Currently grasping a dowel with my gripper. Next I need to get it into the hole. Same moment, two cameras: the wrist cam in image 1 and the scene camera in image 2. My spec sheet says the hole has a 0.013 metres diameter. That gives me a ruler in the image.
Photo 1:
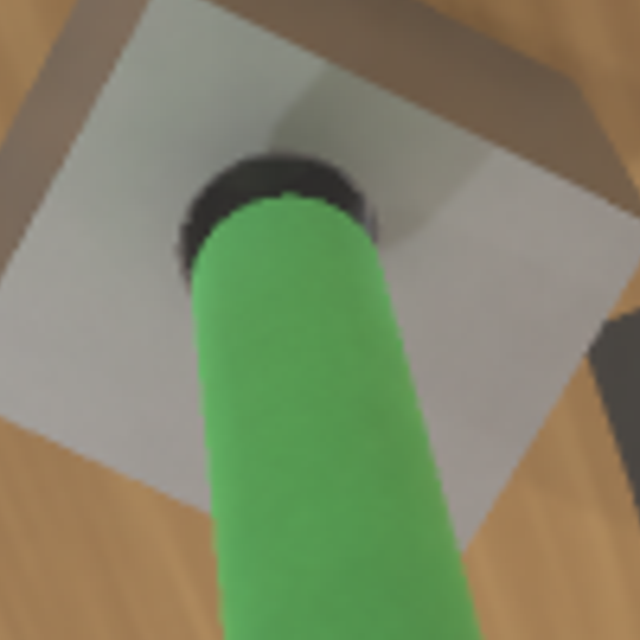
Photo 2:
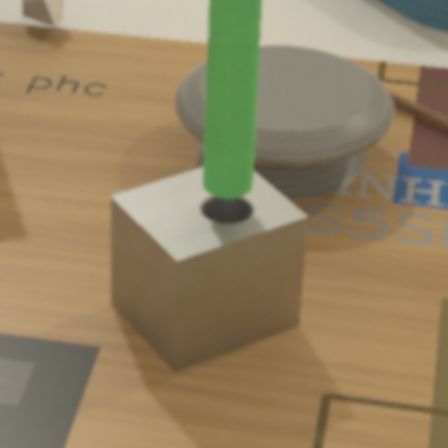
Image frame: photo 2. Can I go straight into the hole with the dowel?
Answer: Yes. It's lined up and straight, so slide it straight in.
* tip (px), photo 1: (287, 287)
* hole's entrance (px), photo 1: (279, 248)
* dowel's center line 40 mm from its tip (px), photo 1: (337, 559)
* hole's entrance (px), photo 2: (226, 208)
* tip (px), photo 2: (227, 184)
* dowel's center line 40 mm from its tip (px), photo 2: (233, 45)
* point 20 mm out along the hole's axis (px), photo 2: (229, 142)
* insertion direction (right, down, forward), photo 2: [0.00, 0.84, 0.54]
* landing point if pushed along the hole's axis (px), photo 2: (226, 208)
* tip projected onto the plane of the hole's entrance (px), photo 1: (279, 248)
